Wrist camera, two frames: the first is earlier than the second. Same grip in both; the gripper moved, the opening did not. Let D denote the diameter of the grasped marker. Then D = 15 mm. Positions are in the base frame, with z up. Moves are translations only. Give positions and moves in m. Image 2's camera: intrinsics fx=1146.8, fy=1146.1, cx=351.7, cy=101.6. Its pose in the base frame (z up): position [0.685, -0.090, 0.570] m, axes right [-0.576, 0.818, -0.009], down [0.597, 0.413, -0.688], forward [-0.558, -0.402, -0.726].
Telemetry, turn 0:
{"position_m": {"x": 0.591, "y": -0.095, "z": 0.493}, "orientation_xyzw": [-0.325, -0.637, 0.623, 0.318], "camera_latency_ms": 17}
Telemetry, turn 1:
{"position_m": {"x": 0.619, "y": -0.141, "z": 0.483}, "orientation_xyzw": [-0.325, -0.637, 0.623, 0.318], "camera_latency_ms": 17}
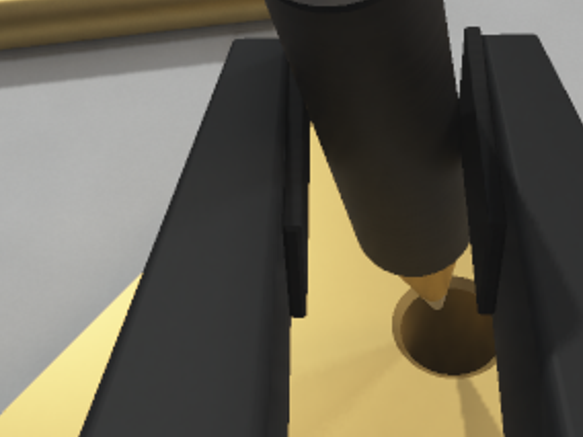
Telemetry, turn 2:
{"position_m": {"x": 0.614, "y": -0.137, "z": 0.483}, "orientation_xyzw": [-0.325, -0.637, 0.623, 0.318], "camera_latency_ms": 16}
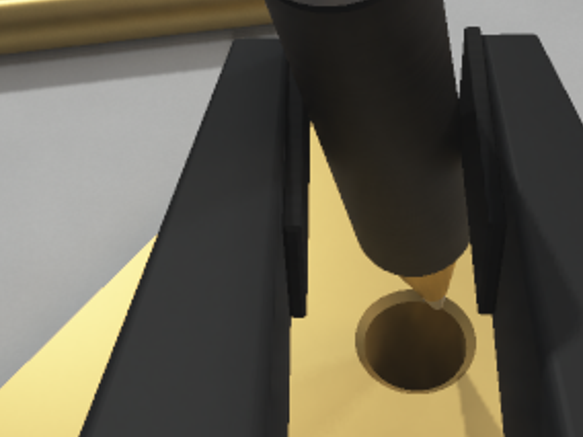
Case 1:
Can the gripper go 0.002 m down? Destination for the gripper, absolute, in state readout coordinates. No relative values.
{"x": 0.614, "y": -0.137, "z": 0.481}
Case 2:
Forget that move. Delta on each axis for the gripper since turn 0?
{"x": 0.023, "y": -0.042, "z": -0.010}
